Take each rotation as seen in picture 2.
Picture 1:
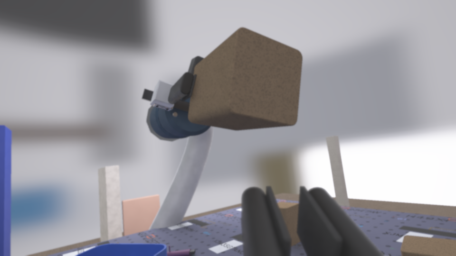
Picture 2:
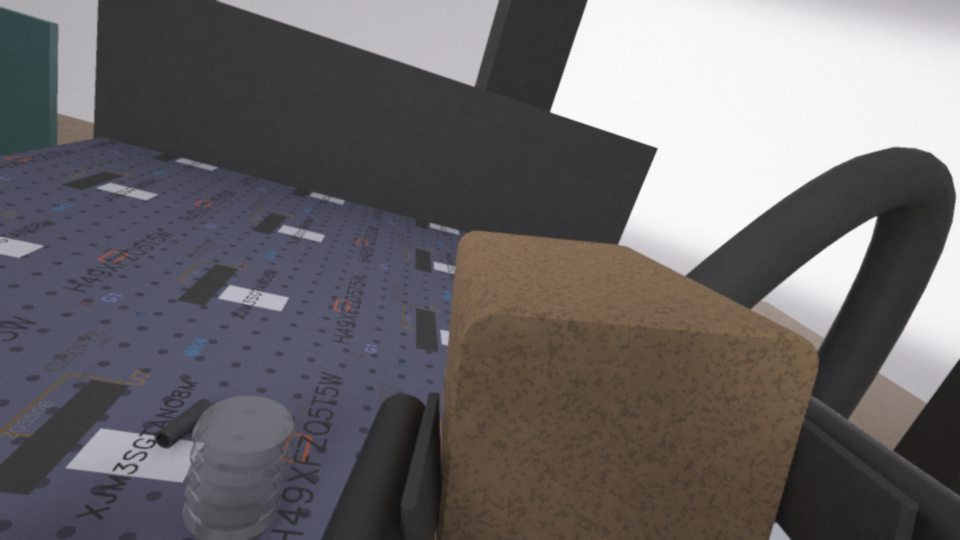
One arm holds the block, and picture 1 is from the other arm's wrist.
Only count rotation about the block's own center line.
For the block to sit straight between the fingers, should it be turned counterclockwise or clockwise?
counterclockwise
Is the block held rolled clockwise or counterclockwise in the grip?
clockwise
